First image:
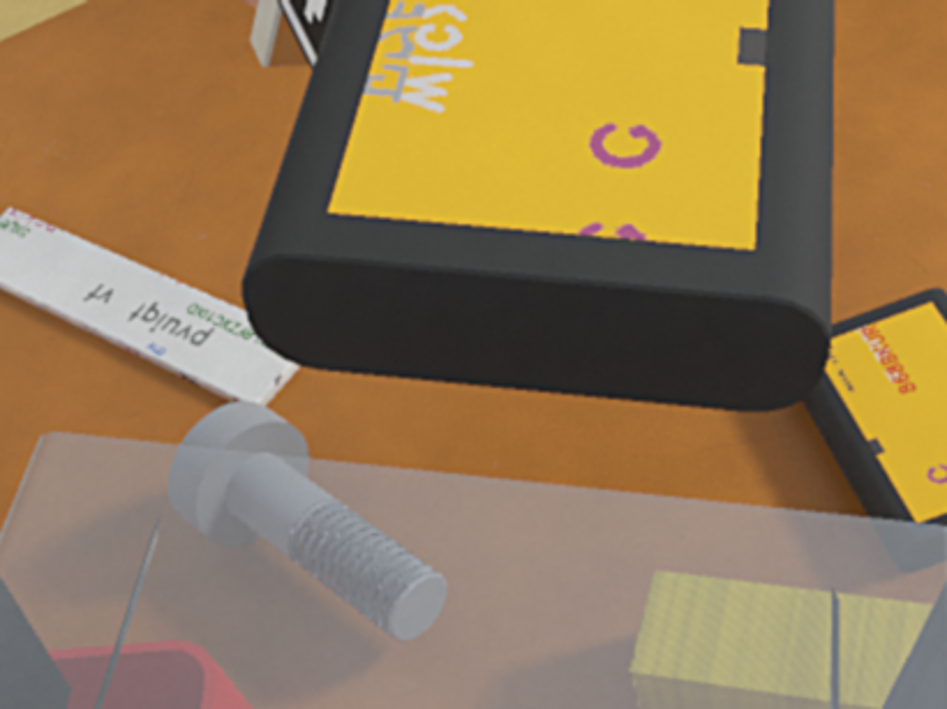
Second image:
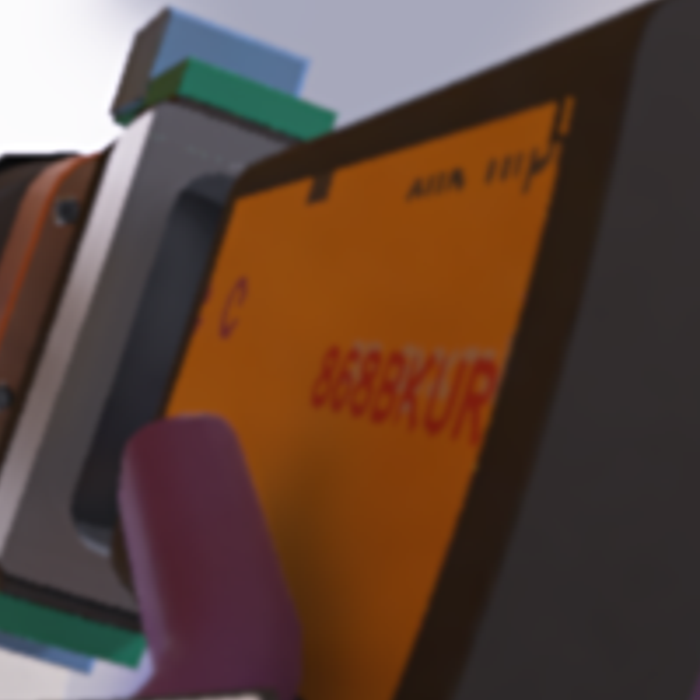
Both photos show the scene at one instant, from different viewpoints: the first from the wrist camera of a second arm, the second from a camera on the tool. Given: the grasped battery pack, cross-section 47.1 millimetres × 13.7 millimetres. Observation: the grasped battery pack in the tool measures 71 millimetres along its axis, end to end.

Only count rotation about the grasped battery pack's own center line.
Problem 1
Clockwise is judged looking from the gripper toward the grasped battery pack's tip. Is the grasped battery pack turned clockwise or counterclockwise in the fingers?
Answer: Clockwise
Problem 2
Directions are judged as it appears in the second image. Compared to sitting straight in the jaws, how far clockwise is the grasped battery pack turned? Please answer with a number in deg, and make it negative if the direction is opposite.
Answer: 20
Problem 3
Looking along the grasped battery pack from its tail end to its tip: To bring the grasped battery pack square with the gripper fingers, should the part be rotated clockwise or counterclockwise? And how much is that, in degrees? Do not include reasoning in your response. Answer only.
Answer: 20° counterclockwise
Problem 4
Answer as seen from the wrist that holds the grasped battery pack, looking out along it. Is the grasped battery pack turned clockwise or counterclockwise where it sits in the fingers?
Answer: Clockwise
